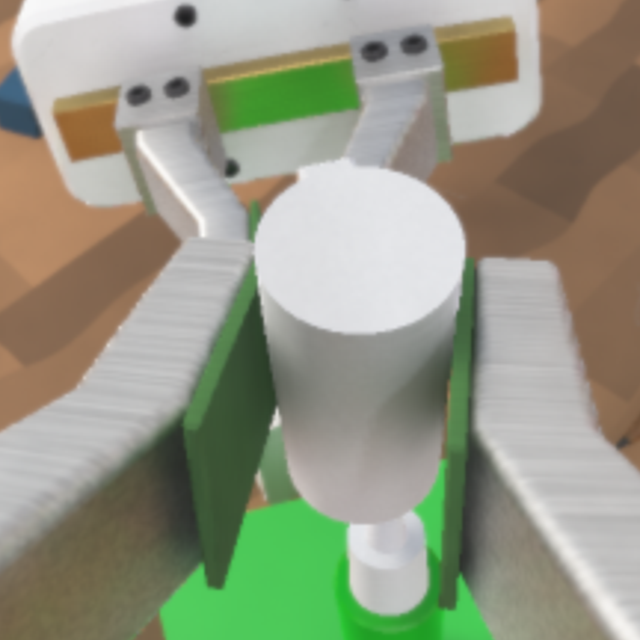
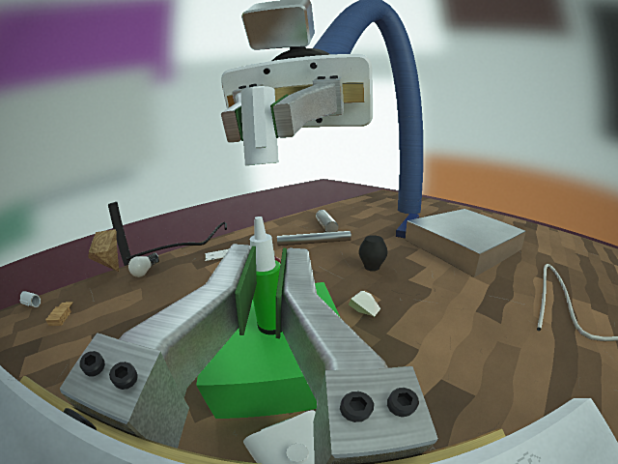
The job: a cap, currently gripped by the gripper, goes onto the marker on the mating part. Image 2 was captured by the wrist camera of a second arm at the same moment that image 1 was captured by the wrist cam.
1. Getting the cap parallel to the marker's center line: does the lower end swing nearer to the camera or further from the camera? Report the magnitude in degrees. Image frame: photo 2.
5° further
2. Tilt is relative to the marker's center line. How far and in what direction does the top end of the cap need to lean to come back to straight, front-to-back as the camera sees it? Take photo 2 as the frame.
5° toward the camera
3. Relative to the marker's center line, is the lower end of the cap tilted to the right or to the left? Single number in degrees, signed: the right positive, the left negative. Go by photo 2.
0
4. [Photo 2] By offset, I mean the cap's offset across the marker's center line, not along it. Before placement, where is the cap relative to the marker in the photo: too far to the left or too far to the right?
It's too far to the right.
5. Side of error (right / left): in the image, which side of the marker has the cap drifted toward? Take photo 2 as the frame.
Right
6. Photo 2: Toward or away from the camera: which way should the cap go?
Toward the camera
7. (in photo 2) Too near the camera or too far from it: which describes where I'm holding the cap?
Too far from it.
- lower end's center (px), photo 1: [363, 455]
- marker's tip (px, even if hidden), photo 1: [384, 499]
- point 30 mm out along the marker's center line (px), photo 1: [376, 366]
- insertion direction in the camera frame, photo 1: [-0.08, 0.72, 0.68]
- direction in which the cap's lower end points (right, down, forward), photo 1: [-0.12, 0.66, 0.74]
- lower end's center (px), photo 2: [262, 164]
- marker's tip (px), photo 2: [258, 217]
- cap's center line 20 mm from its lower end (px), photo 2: [259, 124]
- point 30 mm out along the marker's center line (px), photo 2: [252, 154]
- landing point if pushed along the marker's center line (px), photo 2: [266, 212]
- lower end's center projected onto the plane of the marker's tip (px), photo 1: [372, 553]
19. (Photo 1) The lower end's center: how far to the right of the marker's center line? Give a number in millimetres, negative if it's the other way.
-2.1
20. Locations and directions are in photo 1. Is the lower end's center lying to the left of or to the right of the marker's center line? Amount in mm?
2.1 mm left
